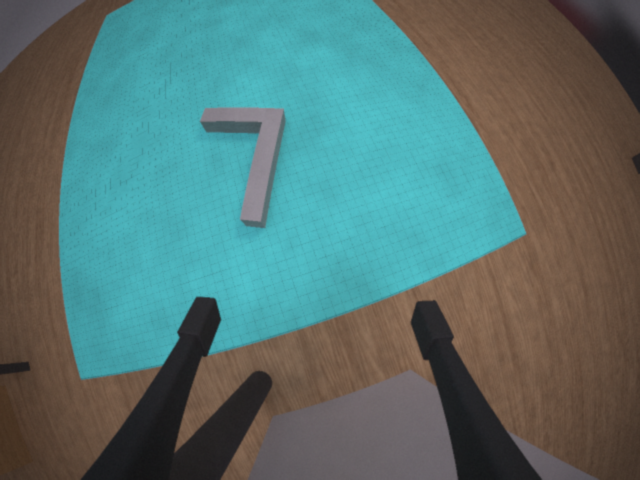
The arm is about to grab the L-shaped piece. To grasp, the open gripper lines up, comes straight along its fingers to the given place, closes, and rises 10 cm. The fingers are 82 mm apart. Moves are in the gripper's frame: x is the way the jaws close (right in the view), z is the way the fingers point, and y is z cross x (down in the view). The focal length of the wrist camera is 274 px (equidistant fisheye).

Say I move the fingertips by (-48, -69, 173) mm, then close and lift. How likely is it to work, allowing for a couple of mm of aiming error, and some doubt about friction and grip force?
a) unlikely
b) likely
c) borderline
a
